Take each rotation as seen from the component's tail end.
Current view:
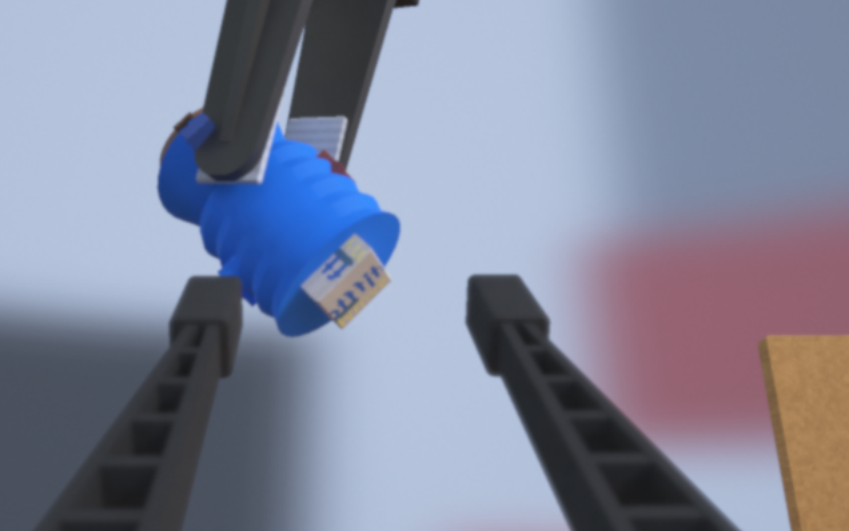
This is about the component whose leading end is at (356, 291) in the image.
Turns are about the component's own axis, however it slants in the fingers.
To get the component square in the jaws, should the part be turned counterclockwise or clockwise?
Clockwise
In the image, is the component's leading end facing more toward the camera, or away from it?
Toward
